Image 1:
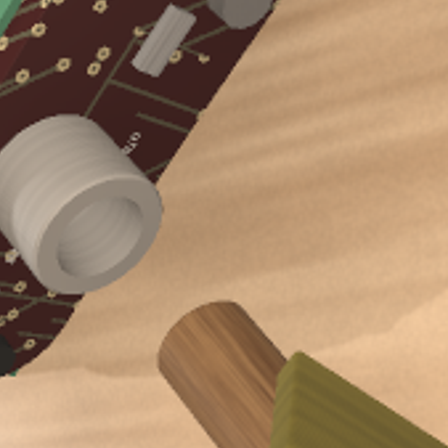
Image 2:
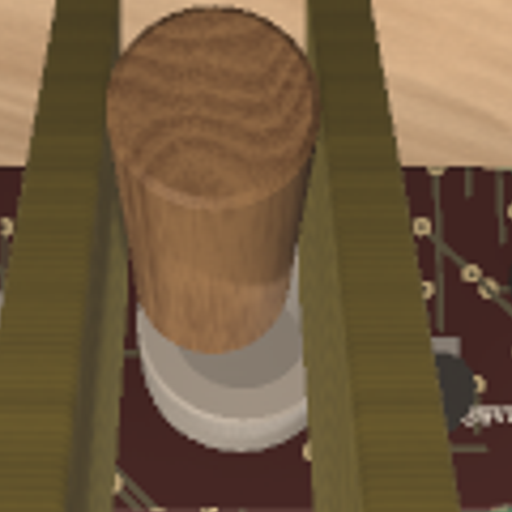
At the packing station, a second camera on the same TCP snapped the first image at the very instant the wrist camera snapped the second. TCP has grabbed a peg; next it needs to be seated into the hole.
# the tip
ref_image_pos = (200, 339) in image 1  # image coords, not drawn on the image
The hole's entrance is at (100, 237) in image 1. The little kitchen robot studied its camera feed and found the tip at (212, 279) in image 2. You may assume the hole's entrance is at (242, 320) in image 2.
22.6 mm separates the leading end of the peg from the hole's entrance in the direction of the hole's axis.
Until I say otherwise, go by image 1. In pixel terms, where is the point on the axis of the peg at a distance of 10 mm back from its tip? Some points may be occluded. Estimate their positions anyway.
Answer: (250, 400)
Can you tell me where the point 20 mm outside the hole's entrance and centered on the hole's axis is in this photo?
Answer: (189, 343)
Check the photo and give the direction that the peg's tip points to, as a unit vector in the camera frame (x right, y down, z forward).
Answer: [-0.57, -0.70, 0.44]
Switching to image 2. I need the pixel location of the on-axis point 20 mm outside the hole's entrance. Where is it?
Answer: (246, 257)
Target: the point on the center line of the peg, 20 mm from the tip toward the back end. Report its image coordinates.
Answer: (213, 210)
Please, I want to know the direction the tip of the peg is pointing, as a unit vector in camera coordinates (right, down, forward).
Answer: [0.00, 0.27, 0.96]
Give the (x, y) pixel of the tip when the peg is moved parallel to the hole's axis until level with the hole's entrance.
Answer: (212, 347)
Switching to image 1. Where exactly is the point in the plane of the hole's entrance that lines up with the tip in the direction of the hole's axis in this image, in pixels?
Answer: (96, 217)
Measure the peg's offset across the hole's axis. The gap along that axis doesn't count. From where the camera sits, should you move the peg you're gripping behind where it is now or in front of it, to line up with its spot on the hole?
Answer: Behind
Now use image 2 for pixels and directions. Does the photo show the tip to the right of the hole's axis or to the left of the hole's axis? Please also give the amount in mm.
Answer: 2.5 mm left
